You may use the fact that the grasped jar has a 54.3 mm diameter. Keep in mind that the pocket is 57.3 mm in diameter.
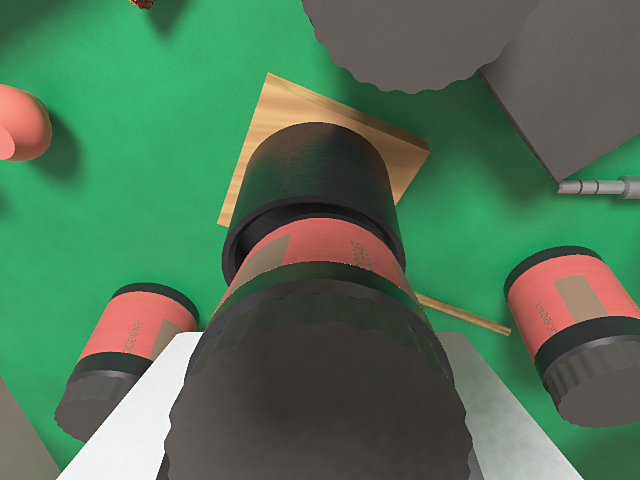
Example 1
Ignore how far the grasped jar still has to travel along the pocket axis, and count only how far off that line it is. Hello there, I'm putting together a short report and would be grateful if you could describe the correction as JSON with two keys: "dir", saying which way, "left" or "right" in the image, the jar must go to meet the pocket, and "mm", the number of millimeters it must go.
{"dir": "left", "mm": 2.8}
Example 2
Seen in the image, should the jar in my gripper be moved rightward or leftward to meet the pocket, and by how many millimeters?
Leftward, 2.8 mm
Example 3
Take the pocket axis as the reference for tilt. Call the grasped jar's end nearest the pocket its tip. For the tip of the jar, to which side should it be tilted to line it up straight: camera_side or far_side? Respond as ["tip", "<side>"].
["tip", "camera_side"]
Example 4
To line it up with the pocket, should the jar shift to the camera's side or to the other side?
the other side
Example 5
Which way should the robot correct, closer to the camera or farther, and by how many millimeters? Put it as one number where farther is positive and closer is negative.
+1.9 mm
